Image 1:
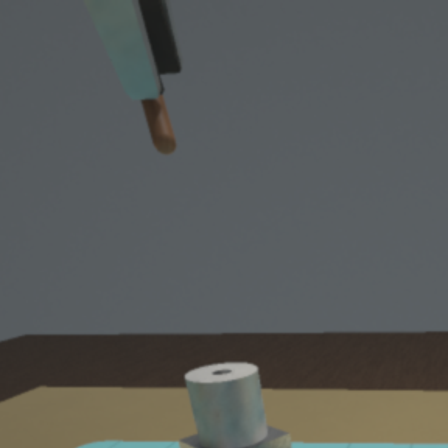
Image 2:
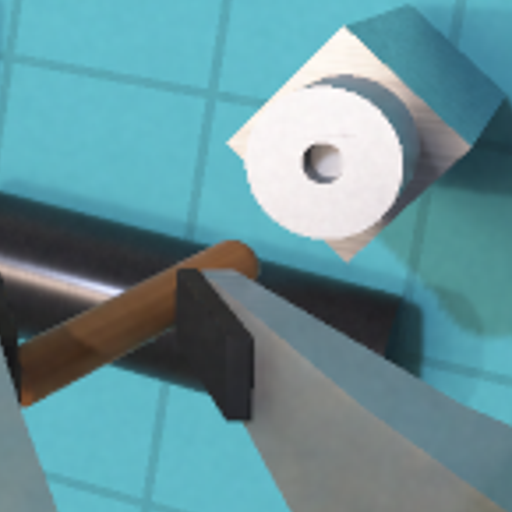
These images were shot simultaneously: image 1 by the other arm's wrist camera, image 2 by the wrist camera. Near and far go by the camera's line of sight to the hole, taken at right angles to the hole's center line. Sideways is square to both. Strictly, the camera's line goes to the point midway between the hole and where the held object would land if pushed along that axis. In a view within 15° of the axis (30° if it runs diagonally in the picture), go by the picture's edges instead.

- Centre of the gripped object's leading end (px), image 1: (167, 151)
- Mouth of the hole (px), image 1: (221, 372)
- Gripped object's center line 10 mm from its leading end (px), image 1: (155, 111)
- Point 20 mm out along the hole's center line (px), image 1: (206, 294)
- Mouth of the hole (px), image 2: (322, 163)
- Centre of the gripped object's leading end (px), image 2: (249, 256)
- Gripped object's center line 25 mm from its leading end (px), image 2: (54, 359)
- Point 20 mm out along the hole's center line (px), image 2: (293, 186)
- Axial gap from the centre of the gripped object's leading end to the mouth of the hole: 51.0 mm
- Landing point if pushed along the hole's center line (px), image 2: (333, 182)
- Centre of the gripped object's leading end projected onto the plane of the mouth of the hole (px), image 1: (211, 373)

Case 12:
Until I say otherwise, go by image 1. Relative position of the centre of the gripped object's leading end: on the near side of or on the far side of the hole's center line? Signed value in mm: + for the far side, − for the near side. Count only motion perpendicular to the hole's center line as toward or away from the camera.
-0.6

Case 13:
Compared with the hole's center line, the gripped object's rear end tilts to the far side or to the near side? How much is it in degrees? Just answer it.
Far side, 33°

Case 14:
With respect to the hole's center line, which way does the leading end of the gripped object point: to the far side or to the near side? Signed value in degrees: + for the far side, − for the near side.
-33

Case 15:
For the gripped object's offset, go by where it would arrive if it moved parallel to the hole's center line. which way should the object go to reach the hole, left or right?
right

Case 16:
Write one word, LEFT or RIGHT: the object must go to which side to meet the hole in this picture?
RIGHT
